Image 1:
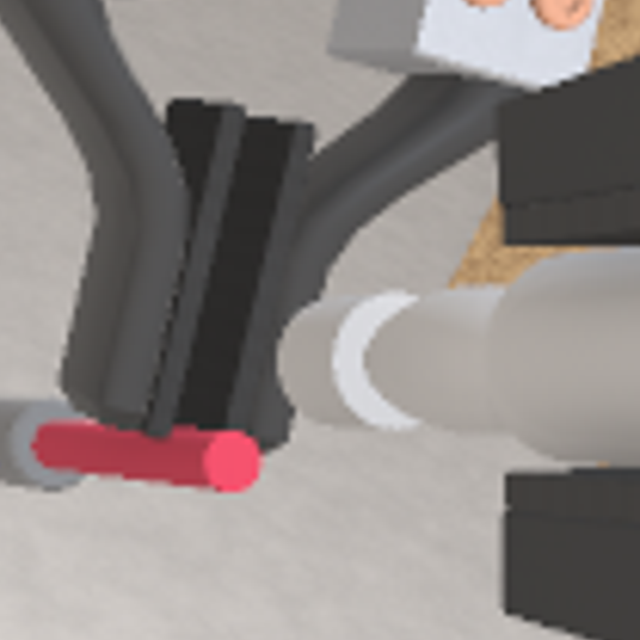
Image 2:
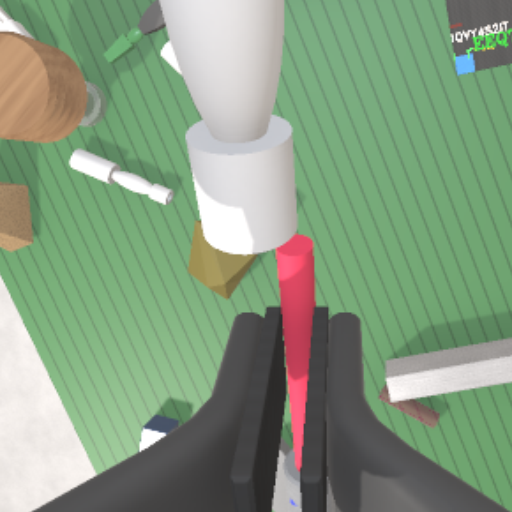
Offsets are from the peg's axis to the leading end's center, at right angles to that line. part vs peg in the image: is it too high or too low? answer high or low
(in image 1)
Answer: high
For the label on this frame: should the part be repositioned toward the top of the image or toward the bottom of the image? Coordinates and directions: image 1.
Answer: Bottom
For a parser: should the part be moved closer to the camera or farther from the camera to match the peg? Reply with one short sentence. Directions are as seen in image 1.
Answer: It should be moved closer to the camera.
